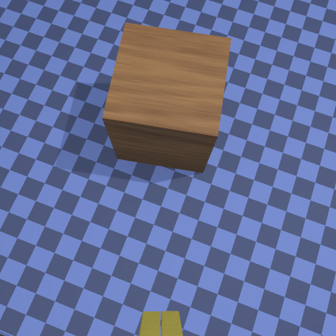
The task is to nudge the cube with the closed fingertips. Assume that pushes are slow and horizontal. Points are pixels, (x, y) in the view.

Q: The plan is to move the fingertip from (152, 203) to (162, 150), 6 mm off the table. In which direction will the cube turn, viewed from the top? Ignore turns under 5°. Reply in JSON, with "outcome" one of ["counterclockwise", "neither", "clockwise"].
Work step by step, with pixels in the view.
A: In the view, it goes mostly up.
The center of mass is at (168, 105). Projected to the push's height, it's at (167, 122).
The push's line passes through the center of mass.
Pushing up, through the center of mass, slides it with almost no turn.
Answer: {"outcome": "neither"}
